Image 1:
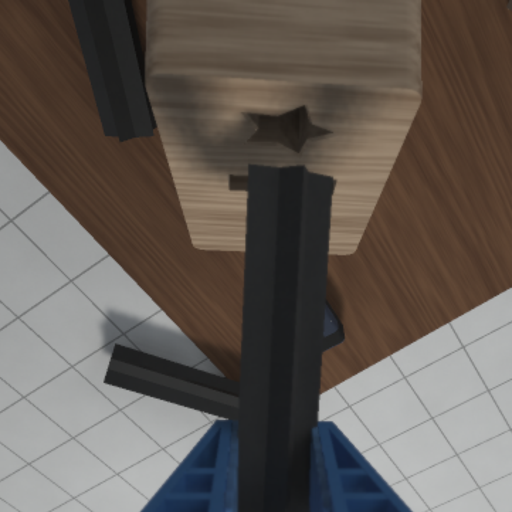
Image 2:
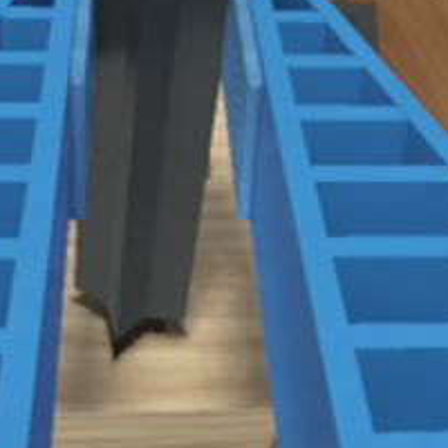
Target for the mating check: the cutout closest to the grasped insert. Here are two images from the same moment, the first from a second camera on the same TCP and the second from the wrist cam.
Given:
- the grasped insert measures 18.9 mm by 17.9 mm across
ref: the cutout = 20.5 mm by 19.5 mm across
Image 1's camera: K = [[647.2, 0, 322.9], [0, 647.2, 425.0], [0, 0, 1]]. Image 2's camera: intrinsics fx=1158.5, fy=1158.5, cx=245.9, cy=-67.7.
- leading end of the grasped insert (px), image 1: x=287, y=172
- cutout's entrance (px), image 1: x=286, y=132
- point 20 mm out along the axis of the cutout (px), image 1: x=285, y=222
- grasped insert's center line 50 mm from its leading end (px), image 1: x=275, y=404
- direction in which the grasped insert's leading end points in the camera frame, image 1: [0.06, -0.98, -0.18]
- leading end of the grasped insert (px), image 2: x=134, y=288
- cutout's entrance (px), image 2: x=134, y=298
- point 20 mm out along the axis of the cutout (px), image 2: x=137, y=256
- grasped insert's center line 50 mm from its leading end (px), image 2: x=155, y=79
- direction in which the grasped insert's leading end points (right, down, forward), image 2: [-0.12, 0.77, 0.63]
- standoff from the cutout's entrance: 9.9 mm
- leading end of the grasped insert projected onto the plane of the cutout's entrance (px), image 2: x=133, y=308
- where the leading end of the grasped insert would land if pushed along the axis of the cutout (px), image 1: x=287, y=128
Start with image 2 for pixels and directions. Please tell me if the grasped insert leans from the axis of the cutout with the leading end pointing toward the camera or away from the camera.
toward
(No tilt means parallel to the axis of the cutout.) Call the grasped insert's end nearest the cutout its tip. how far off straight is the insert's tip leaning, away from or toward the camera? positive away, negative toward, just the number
-14°
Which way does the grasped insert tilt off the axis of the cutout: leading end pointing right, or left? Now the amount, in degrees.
left, 1 degree
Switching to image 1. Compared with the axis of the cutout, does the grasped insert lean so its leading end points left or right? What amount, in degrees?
right, 3 degrees
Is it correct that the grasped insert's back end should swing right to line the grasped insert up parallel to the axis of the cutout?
yes
